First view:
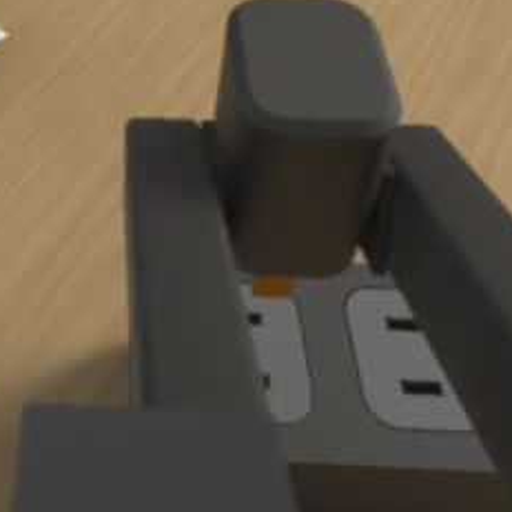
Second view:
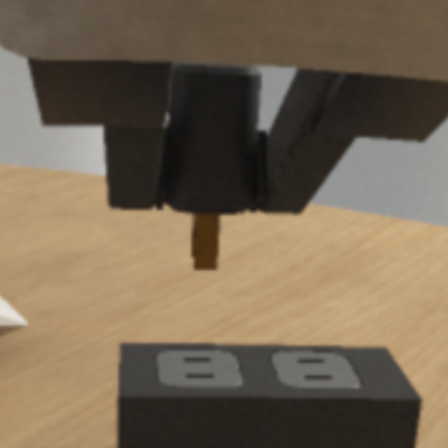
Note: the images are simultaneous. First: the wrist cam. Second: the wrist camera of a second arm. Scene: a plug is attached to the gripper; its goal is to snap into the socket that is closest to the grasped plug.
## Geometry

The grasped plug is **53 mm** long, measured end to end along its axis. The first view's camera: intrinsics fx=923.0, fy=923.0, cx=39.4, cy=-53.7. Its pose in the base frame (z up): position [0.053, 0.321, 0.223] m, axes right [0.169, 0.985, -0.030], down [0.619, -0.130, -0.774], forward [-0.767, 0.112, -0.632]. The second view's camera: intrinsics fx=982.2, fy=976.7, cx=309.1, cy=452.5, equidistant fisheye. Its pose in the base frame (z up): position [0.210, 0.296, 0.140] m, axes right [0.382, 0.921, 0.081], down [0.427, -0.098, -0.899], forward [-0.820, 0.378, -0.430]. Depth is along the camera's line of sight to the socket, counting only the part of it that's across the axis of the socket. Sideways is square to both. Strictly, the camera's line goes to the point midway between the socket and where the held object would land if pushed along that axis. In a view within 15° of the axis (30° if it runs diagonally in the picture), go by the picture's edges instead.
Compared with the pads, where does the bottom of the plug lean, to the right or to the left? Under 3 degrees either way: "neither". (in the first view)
neither
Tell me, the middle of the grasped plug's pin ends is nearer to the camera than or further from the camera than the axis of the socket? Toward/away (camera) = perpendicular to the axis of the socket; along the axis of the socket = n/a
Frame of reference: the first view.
Further
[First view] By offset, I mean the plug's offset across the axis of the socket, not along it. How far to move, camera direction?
0.8 mm toward the camera.
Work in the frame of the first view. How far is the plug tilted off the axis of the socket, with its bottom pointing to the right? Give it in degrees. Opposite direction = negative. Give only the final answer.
0
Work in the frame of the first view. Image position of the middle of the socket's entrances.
[246, 348]
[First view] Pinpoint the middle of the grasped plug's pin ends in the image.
[265, 262]
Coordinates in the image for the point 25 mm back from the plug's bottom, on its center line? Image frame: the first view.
[284, 176]
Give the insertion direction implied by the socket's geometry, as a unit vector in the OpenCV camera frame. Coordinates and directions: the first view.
[0.03, 0.77, 0.63]
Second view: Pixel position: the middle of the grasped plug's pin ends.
[203, 263]
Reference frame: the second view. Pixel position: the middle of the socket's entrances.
[198, 367]
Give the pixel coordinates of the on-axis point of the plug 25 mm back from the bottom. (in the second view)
[208, 171]
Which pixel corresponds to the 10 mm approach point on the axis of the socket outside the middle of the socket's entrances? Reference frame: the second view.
[199, 333]
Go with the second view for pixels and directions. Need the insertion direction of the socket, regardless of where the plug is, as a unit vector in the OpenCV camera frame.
[-0.08, 0.90, 0.43]
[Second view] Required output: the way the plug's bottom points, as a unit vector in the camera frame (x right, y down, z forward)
[-0.08, 0.90, 0.43]
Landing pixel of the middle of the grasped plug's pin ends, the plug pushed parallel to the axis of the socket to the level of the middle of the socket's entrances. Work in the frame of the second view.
[199, 366]
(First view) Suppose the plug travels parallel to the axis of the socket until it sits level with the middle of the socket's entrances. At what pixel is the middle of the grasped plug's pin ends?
[246, 344]
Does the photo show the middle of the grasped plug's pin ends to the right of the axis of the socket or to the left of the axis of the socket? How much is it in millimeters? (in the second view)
Right, 0.2 mm
